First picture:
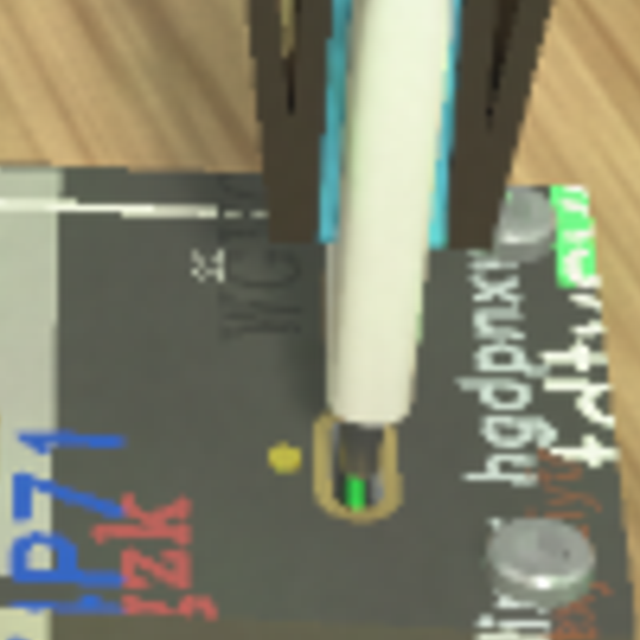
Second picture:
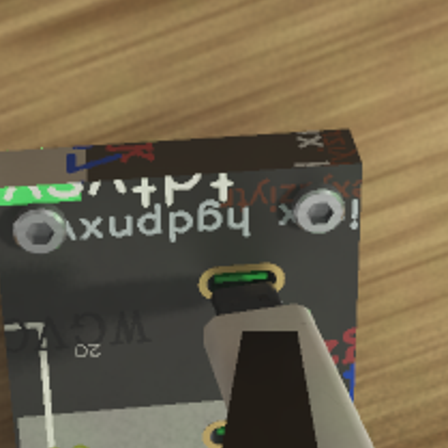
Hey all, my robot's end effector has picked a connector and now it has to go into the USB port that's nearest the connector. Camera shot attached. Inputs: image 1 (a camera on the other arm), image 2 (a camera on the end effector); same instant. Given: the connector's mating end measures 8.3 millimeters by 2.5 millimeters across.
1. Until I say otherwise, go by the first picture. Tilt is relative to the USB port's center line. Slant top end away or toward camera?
away
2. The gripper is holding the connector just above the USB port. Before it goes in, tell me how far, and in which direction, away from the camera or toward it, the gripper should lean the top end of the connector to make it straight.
7 degrees, away from the camera
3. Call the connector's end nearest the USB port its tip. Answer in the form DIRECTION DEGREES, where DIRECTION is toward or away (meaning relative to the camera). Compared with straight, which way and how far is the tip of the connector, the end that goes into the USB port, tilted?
away 7
